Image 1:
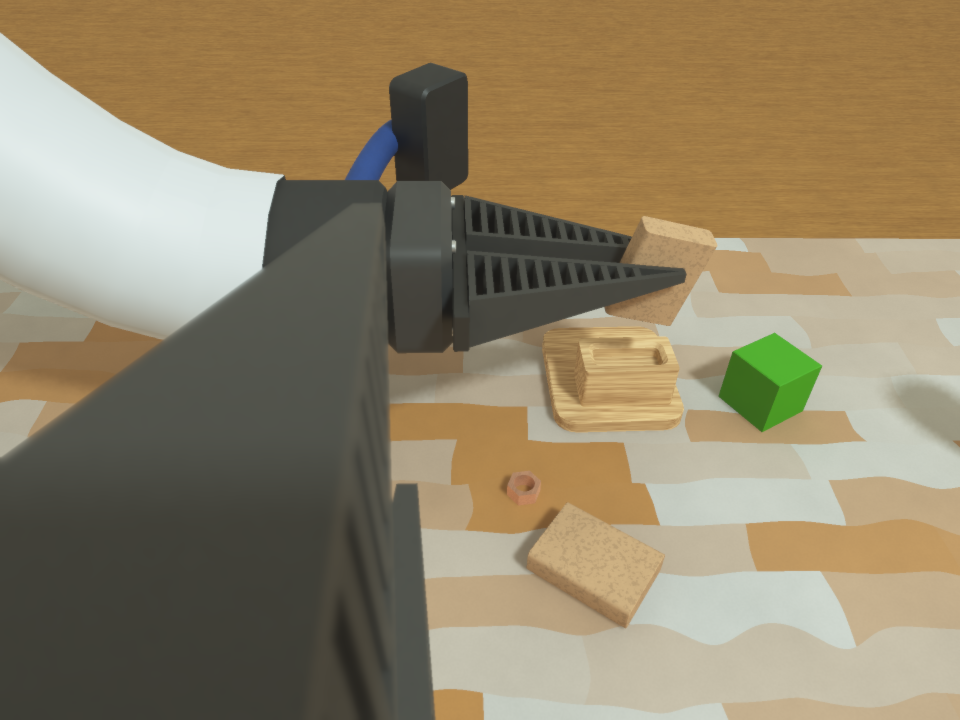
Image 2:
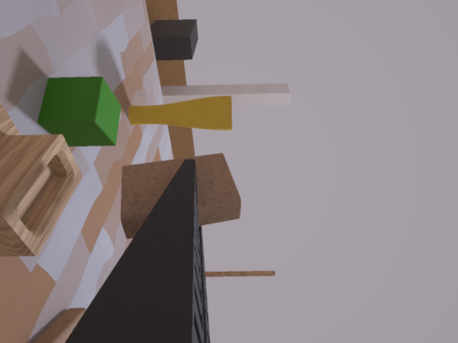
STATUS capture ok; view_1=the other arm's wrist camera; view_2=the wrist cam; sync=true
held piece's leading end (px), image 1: (636, 312)
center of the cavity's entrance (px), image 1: (628, 353)
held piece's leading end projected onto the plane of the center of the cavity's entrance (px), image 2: (53, 201)
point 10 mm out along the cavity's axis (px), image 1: (631, 337)
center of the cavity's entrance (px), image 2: (50, 190)
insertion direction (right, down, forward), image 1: [-0.01, 0.76, 0.65]
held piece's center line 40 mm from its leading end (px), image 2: (223, 184)
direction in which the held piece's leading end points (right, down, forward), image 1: [-0.25, 0.71, 0.66]
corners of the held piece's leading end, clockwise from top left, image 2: (122, 163), (127, 184), (127, 241), (120, 220)
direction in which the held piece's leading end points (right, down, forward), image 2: [-0.97, 0.14, -0.20]
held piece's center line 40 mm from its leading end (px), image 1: (676, 237)
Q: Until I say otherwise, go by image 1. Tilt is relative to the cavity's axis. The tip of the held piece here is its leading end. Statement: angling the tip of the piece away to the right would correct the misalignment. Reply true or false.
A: true
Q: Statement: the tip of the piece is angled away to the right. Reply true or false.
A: false
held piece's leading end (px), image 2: (124, 200)
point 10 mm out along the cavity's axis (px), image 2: (75, 190)
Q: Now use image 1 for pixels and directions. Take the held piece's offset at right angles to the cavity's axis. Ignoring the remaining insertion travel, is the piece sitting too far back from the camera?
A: No.
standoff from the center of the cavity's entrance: 2.80 cm
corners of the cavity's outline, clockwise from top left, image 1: (592, 345), (658, 344), (664, 361), (596, 363)
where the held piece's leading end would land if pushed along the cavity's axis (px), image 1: (627, 360)
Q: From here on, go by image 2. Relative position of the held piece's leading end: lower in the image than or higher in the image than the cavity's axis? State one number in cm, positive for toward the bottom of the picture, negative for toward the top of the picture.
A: 0.43
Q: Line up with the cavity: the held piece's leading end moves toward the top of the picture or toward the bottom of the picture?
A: up
